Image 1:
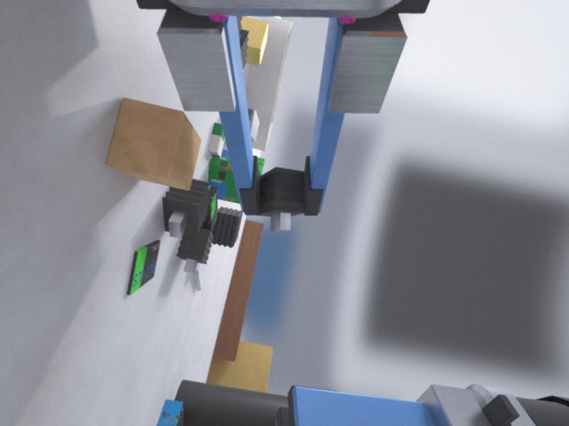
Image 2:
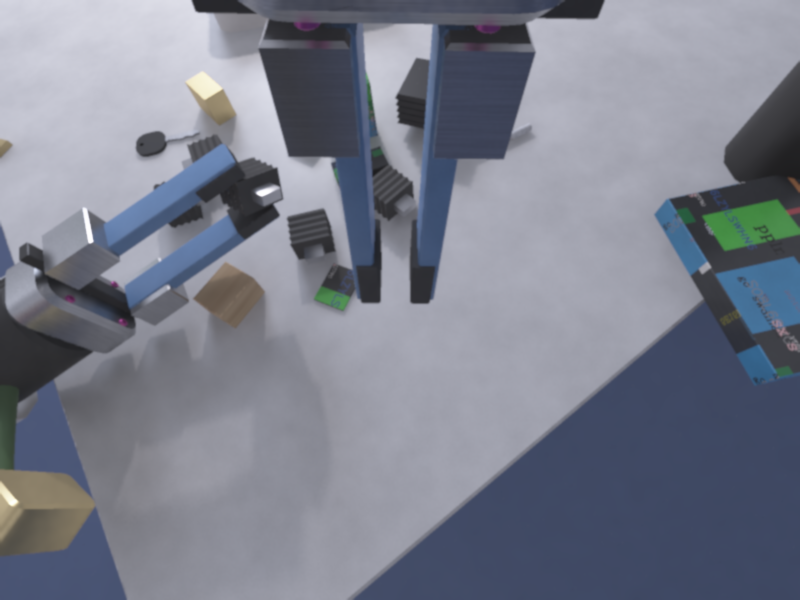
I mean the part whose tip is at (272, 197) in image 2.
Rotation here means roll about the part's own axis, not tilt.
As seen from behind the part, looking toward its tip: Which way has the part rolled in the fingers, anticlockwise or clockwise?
Anticlockwise
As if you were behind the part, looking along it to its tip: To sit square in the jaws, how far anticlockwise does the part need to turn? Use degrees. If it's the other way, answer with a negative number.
-28
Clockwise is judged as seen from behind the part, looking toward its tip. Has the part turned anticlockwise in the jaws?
Yes
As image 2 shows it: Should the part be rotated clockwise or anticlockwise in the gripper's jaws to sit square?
Anticlockwise
